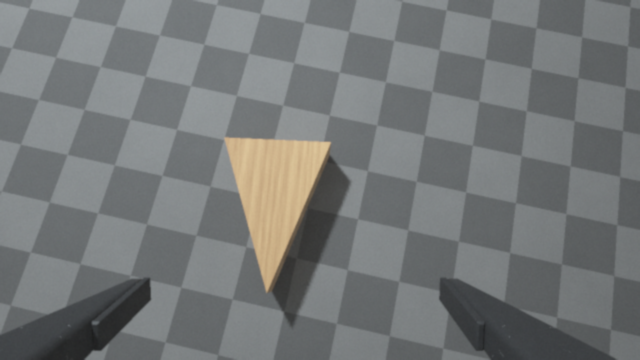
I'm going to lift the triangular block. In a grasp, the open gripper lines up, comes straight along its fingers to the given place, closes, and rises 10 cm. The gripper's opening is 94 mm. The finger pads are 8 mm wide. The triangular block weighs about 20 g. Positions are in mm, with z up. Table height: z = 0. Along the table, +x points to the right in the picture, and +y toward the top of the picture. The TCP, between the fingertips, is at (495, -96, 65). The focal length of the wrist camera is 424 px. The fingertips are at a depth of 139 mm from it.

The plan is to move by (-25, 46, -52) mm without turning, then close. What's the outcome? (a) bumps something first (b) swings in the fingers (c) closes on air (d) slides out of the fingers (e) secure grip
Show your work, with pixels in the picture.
Open fingertips: (148, 185) and (348, 185)
Their height above the table: 13 mm
Way in: clear.
The fingers overlap it by 8 mm from their tips.
Width at the pads: 37 mm
Once gripped, the pads press on it about 20° from head-on.
Weight: about 20 g
Center of mass: (276, 192)
The pads can hold that.
Answer: e

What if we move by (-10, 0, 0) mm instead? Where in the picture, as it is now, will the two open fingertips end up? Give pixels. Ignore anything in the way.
(120, 288) and (408, 288)

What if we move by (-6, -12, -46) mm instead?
(175, 314) and (396, 314)

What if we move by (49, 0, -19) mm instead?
(303, 287) and (556, 287)

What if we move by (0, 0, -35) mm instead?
(184, 286) and (414, 286)

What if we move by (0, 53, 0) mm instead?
(164, 135) and (429, 136)

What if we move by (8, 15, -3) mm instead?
(182, 242) and (456, 242)
